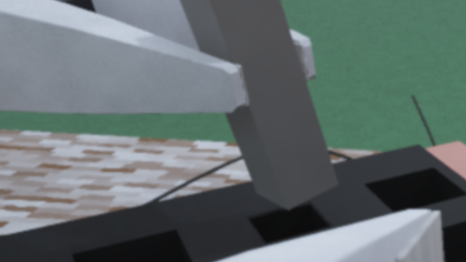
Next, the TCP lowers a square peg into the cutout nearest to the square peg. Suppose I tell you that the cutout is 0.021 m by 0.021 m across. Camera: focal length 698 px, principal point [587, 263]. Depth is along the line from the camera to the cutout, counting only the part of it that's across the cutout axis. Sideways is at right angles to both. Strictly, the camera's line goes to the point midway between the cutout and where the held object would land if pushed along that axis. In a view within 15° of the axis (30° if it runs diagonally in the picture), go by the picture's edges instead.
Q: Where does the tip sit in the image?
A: [297, 188]
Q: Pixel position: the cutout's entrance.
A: [289, 221]
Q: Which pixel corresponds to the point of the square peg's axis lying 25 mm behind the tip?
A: [273, 120]
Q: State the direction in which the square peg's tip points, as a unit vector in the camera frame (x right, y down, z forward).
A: [0.07, 0.80, 0.59]
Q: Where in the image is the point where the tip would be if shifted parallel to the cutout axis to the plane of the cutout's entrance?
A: [303, 217]
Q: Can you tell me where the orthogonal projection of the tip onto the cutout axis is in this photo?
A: [282, 192]
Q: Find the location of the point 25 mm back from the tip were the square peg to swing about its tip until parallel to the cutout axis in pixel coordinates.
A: [283, 118]
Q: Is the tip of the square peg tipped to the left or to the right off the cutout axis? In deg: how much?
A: 7° right
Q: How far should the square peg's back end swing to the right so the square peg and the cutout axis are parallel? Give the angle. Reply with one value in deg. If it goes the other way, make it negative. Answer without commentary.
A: 7
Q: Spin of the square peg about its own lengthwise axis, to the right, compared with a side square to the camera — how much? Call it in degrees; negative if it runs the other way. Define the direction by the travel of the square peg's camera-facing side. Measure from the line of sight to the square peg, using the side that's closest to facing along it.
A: 24
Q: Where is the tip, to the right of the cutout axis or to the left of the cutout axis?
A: Right
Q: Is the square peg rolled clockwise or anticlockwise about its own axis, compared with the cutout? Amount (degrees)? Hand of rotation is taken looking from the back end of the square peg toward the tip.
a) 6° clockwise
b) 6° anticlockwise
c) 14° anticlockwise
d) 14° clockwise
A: c
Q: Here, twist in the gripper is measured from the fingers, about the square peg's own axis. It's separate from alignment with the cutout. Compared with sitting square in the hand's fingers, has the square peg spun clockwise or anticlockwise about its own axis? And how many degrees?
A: 18° clockwise
